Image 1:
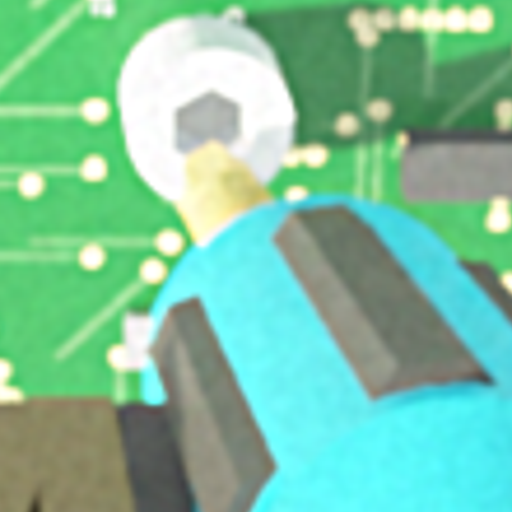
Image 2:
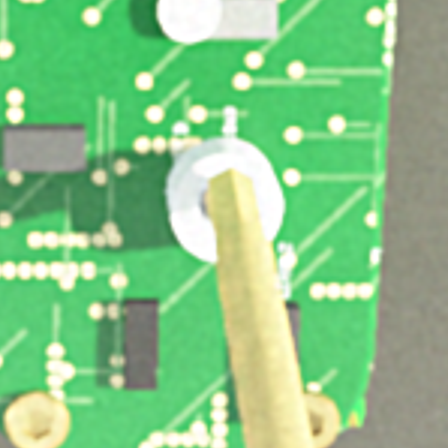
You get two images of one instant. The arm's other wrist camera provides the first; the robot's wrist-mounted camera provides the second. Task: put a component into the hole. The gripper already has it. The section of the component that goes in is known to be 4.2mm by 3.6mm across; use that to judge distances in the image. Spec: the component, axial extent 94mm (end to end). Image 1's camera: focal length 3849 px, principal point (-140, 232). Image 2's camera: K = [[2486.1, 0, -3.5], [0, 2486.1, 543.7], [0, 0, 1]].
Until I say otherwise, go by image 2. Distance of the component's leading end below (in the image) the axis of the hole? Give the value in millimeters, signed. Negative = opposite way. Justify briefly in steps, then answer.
Leading end at (229, 187), hole at (226, 208)
Gap along the axis ≈ 2.1 mm
Pushed straight in, it lands at (227, 181)
Its miss has a component of 27.0 px toward the top of the picture
Scale that way ≈ 12.43 px/mm
Offset = 27.0 / 12.43 = 2.2 mm
So: -2.2
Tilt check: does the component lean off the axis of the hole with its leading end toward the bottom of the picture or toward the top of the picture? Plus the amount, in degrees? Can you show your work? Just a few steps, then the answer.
Leading end at (229, 187)
30 mm back along its center line: (266, 381)
If it were straight, that would be at (269, 292)
The difference has a component of 91.4 px toward the bottom of the picture
At about 14.26 px/mm, that's 91.4 / 14.26 = 6.4 mm
Its rear end leans asin(6.4 / 30) = 12° that way, so its leading end points toward the top of the picture
So: 12° up
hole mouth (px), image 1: (210, 129)
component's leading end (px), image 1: (212, 181)
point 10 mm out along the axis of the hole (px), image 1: (227, 196)
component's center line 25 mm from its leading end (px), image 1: (258, 259)
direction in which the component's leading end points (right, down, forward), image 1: [0.01, -0.16, 0.99]
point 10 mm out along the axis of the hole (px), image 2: (238, 240)
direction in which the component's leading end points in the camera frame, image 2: [-0.01, -0.56, 0.83]
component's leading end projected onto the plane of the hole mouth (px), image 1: (209, 167)
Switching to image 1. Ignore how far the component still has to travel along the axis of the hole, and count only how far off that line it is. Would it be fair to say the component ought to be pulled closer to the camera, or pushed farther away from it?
pulled
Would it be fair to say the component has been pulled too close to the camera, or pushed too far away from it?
pushed
